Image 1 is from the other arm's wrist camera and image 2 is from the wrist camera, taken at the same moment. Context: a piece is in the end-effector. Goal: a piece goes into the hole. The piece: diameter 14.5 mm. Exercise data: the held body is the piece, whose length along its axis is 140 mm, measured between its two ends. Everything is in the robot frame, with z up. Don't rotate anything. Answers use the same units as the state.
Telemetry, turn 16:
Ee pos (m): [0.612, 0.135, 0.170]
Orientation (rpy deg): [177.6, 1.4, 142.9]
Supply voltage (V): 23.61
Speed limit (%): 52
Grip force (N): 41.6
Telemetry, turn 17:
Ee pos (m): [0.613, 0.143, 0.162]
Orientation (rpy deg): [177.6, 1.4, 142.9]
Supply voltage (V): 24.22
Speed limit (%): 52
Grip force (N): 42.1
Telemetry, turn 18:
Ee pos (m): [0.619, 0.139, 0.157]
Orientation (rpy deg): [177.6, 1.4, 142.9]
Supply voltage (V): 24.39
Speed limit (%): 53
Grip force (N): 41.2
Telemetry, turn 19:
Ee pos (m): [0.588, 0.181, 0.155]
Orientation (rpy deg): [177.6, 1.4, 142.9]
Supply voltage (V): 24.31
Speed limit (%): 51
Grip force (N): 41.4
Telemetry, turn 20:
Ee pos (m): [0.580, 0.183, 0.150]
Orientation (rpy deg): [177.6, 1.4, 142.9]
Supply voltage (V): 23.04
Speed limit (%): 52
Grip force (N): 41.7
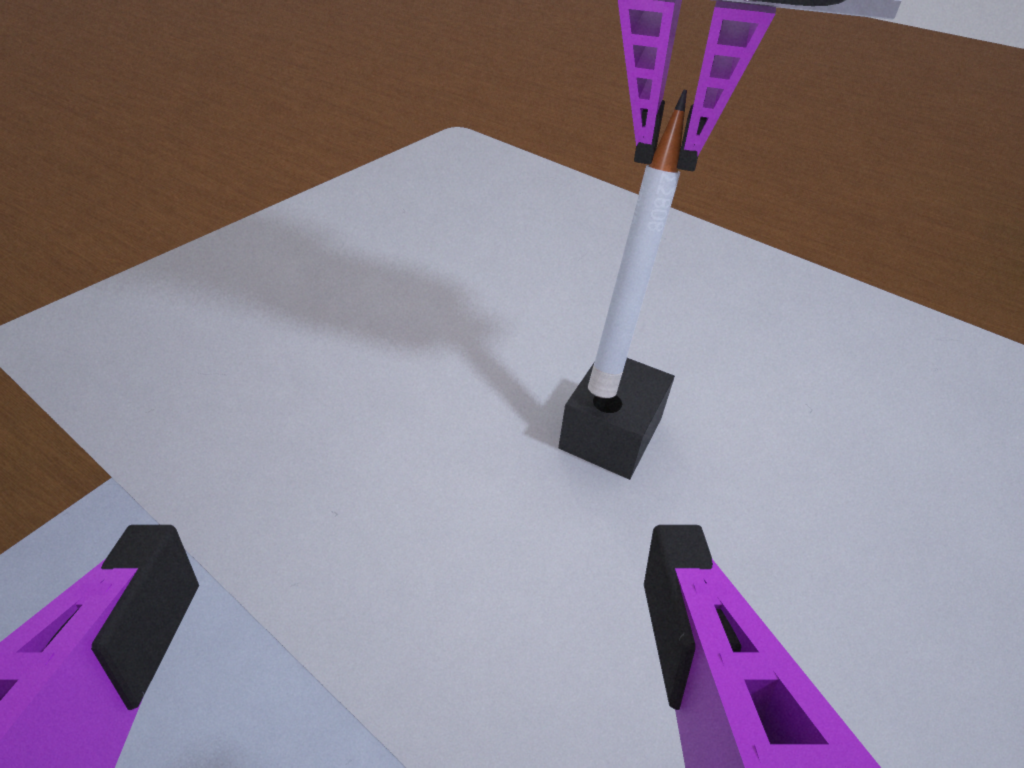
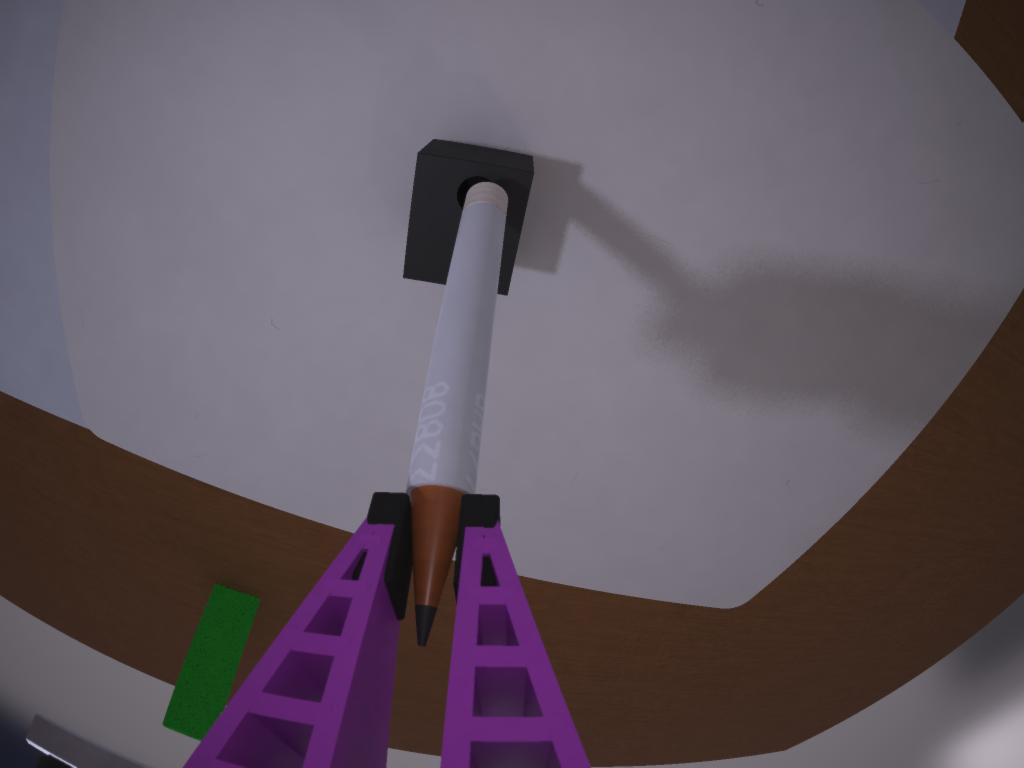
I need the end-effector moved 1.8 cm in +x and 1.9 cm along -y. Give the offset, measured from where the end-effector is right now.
[0.018, -0.019, 0.000]
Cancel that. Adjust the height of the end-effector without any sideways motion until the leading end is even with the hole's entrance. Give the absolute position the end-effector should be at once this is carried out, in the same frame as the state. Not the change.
[0.580, 0.183, 0.143]
